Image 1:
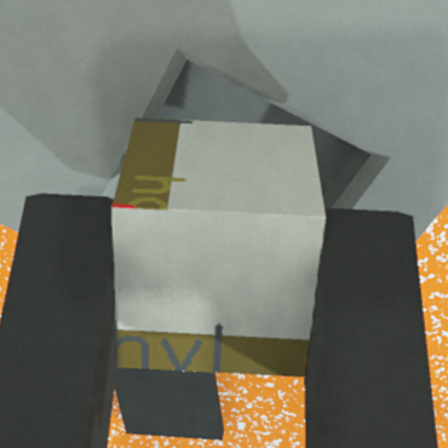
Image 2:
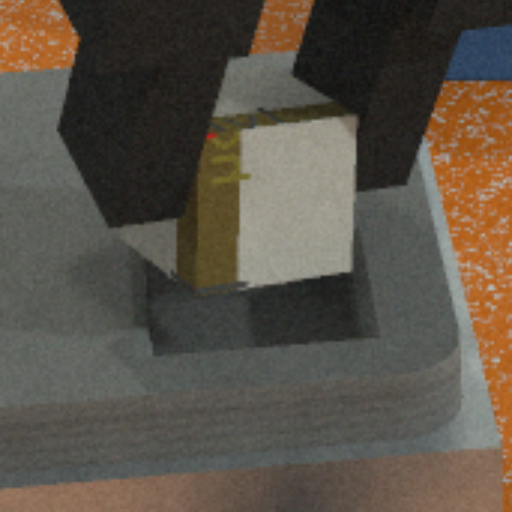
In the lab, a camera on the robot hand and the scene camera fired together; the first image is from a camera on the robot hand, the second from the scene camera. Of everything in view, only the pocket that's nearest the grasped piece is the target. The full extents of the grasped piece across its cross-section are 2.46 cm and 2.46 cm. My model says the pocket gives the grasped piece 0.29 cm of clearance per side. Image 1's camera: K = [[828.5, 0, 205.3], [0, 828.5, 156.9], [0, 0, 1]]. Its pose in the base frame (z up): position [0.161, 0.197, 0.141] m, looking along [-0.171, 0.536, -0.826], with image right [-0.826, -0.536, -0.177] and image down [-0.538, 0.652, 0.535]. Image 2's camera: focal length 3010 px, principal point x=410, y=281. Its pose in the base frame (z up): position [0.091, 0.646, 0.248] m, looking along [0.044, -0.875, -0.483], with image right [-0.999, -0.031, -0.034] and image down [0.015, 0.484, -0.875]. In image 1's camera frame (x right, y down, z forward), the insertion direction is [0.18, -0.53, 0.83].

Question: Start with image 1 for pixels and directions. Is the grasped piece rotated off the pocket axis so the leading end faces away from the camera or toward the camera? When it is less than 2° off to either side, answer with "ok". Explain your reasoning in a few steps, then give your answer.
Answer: If it were straight, the grasped piece would be seen about 37° from end-on
It's seen about 31° from end-on
Its back end leans 37 - 31 = 6° toward the camera, so its leading end points away from the camera
Answer: Away
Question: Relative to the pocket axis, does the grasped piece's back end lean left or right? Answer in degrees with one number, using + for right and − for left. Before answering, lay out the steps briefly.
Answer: Leading end at x=219, y=196
20 mm back along its center line: x=215, y=279
If it were straight, that would be at x=193, y=286
The difference has a component of 18.7 px right
At about 7.92 px/mm, that's 18.7 / 7.92 = 2.4 mm
Its back end leans asin(2.4 / 20) = 7° that way, so its leading end points left
Answer: 7
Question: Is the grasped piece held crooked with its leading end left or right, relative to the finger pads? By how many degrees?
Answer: 0°
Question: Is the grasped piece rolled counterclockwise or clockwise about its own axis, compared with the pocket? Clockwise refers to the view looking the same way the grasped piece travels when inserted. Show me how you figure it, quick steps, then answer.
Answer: Across its leading end, its midline runs from x=135, y=192 to x=302, y=200
Matched to the pocket, that would run from x=142, y=163 to x=292, y=228
So it's rolled about 24° counterclockwise
Answer: Counterclockwise
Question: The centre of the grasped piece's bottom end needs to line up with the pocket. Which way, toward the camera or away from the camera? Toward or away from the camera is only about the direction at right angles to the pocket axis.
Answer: Away
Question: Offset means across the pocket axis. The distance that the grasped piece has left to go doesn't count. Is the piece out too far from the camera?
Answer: No
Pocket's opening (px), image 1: x=232, y=188
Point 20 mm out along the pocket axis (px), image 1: x=209, y=273
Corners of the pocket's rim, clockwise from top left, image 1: x=184, y=65, x=371, y=161, x=273, y=293, x=107, y=212
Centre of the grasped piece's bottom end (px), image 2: x=235, y=255
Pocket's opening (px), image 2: x=251, y=288
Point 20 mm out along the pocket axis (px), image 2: x=242, y=165
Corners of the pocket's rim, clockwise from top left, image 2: x=143, y=248, x=346, y=232, x=364, y=331, x=149, y=349
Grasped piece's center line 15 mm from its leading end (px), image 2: x=237, y=157
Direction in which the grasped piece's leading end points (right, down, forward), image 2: [-0.04, 0.93, 0.36]
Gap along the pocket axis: 5.0 mm
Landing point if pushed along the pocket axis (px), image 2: x=237, y=286
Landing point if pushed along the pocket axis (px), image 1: x=224, y=177
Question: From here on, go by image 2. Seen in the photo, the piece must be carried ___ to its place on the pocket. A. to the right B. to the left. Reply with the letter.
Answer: A
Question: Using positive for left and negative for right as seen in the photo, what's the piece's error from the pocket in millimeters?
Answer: +1.9 mm
